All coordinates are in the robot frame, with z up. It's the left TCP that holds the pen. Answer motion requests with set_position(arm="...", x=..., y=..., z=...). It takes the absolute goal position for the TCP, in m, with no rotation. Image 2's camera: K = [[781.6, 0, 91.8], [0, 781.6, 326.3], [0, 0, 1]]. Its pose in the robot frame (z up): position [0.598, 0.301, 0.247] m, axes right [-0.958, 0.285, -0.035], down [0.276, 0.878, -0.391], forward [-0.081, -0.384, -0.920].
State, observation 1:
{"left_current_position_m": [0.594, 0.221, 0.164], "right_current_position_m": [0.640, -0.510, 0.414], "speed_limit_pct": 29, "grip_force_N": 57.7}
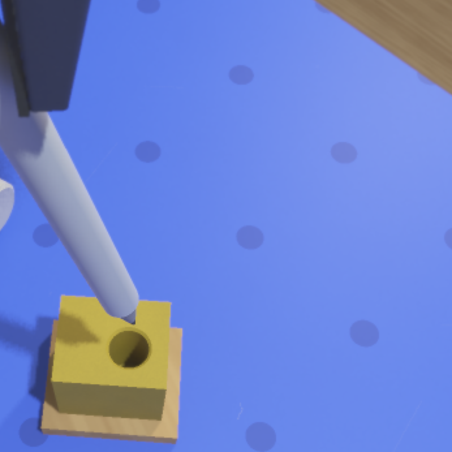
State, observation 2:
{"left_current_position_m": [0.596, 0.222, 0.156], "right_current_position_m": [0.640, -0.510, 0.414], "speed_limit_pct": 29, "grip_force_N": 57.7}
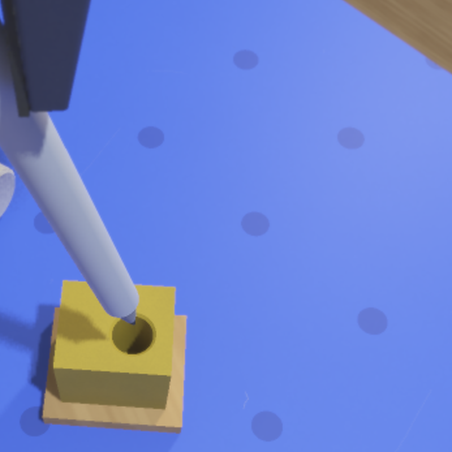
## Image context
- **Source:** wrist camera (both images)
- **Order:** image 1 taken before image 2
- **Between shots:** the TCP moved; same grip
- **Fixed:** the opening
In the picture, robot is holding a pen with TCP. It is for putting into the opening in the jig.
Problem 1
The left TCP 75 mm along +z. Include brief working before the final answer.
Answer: Now at [0.596, 0.222, 0.156]
Move by [0.000, 0.000, 0.075]
x: 0.596 + 0.000 = 0.596
y: 0.222 + 0.000 = 0.222
z: 0.156 + 0.075 = 0.231
Final answer: set_position(arm="left", x=0.596, y=0.222, z=0.231)

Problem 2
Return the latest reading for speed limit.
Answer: 29%
